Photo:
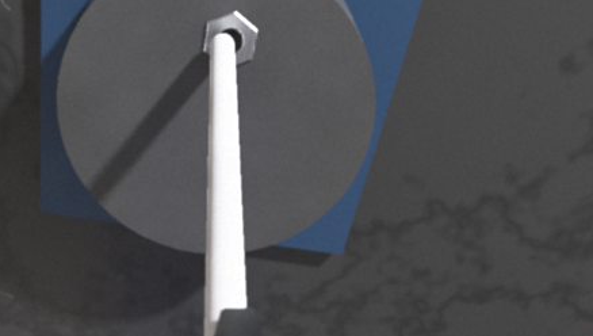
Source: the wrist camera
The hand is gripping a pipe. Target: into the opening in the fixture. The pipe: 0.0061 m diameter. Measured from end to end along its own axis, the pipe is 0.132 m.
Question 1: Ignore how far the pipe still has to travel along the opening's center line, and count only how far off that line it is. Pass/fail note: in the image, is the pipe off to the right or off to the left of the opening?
Off to the left
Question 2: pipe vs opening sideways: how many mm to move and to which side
2.1 mm, right
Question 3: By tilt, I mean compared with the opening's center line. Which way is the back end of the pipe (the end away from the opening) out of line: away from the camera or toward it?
Away from the camera
